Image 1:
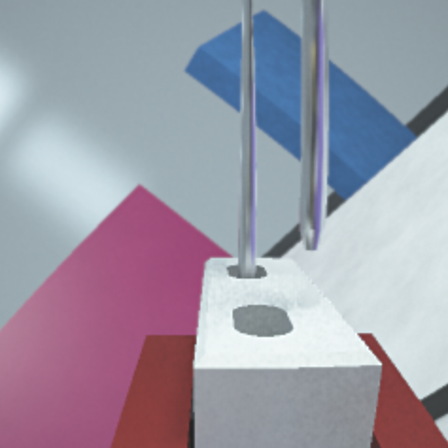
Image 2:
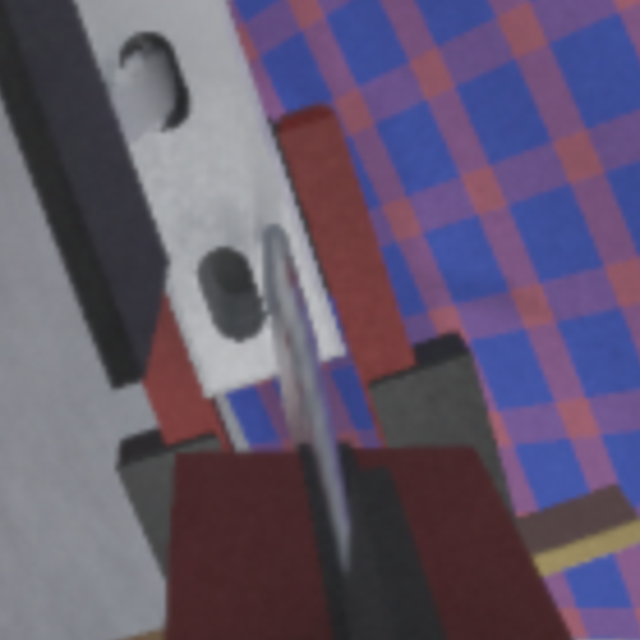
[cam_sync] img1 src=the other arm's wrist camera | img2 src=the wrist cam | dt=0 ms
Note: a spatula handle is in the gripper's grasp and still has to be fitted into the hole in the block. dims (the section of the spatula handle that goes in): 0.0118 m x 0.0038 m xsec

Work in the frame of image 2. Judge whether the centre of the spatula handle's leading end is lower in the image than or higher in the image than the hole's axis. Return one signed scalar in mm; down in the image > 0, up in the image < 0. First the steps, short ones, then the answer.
Leading end at (273, 252), hole at (231, 295)
Gap along the axis ≈ 11.2 mm
Pushed straight in, it lands at (270, 239)
Its miss has a component of 55.8 px up in the image
Scale that way ≈ 5.61 px/mm
Offset = 55.8 / 5.61 = 9.9 mm
Answer: -9.9
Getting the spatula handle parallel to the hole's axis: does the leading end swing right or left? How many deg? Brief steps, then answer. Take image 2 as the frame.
Leading end at (273, 252)
50 mm back along its center line: (296, 355)
If it were straight, that would be at (290, 339)
The difference has a component of 6.3 px right
At about 8.26 px/mm, that's 6.3 / 8.26 = 0.8 mm
Its tail end leans asin(0.8 / 50) = 1° that way, so its leading end points left
Answer: right, 1°
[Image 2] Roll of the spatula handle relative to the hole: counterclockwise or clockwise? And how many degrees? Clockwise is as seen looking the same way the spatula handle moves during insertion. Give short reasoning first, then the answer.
Across its leading end, its midline runs from (266, 253) to (280, 252)
Matched to the hole, that would run from (266, 255) to (280, 250)
So it's rolled about 18° clockwise
Answer: clockwise, 18°
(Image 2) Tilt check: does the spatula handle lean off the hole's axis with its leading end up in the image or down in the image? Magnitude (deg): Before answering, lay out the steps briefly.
Leading end at (273, 252)
50 mm back along its center line: (296, 355)
If it were straight, that would be at (290, 339)
The difference has a component of 16.7 px down in the image
At about 7.88 px/mm, that's 16.7 / 7.88 = 2.1 mm
Its tail end leans asin(2.1 / 50) = 2° that way, so its leading end points up in the image
Answer: up, 2°
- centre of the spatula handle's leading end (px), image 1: (312, 246)
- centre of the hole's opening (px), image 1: (261, 319)
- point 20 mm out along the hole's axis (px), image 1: (263, 199)
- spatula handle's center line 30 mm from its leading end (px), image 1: (315, 78)
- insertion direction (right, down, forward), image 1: [0.00, 0.98, 0.22]
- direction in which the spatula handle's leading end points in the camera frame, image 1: [0.00, 0.97, 0.26]
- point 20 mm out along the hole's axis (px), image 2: (232, 326)
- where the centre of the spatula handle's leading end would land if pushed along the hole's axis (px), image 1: (309, 306)
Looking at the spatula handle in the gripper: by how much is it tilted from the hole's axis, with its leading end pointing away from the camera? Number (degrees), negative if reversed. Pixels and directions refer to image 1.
3
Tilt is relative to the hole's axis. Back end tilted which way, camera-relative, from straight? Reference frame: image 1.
Toward the camera.
